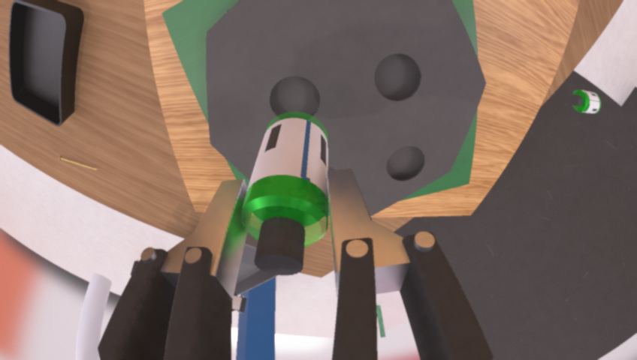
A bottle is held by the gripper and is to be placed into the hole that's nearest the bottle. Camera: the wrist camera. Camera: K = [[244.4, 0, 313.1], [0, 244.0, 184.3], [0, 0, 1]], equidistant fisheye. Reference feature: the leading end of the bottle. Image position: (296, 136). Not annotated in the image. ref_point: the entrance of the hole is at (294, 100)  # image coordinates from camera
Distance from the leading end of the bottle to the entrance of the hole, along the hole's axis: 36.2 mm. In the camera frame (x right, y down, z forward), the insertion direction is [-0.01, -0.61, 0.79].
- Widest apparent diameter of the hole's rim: 50 px
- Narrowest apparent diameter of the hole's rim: 47 px
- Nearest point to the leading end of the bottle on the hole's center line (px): (290, 125)
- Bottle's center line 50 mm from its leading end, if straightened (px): (289, 216)
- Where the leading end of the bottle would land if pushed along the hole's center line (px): (299, 108)

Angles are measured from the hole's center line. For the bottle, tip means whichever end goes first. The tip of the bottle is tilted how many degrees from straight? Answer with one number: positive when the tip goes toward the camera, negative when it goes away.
+8.6°

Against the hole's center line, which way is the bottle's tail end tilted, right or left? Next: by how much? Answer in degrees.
Left, 1.4°

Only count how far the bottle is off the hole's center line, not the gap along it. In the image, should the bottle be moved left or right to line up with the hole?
Left

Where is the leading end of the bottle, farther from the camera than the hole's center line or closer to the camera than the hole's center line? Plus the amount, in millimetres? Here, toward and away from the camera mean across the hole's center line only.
Farther, 5 mm
